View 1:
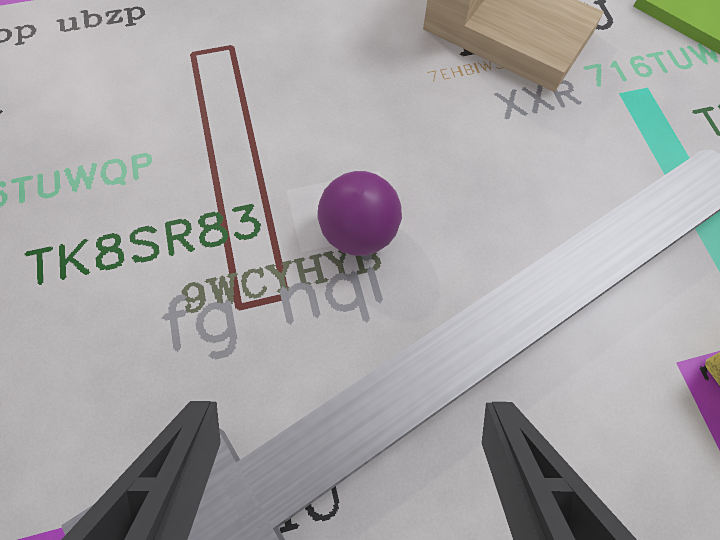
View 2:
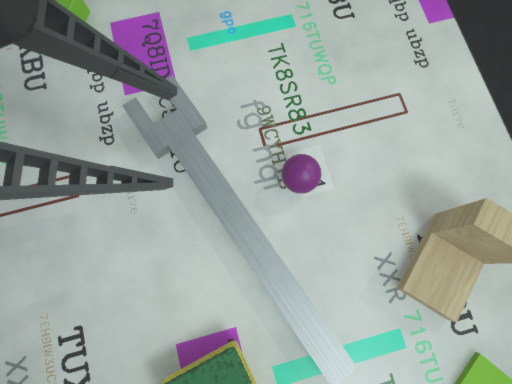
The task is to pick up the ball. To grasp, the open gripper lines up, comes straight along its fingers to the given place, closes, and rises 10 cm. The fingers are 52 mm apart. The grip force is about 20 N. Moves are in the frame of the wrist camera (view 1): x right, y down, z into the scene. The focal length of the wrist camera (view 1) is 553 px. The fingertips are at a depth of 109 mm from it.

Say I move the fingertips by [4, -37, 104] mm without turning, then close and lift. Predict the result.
It slips out as the fingers close.

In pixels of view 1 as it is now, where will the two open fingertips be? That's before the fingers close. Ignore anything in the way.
[297, 250] and [432, 251]

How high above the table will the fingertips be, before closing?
8 mm

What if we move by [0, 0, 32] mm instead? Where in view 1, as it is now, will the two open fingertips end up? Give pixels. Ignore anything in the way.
[250, 387] and [455, 388]

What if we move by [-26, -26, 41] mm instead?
[162, 283] and [354, 284]

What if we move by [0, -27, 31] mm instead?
[250, 282] and [456, 283]

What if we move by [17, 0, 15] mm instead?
[314, 403] and [545, 404]
